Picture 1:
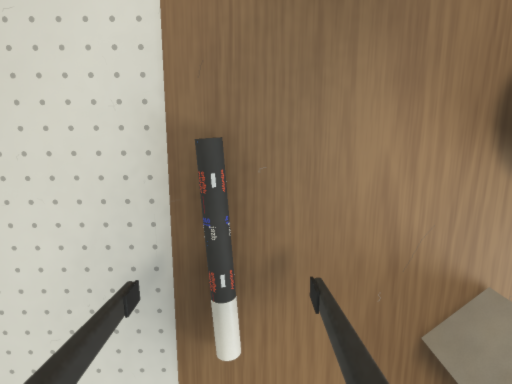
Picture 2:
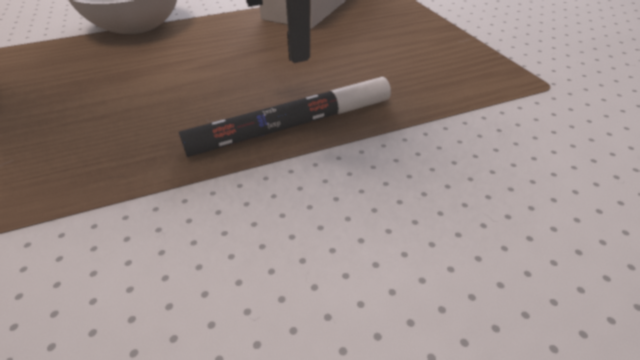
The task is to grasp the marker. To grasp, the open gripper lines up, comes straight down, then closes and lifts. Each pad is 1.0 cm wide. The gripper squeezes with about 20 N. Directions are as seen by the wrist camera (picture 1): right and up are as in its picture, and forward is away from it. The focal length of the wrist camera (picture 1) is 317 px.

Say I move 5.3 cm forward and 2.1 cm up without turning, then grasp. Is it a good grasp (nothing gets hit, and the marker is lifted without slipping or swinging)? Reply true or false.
true
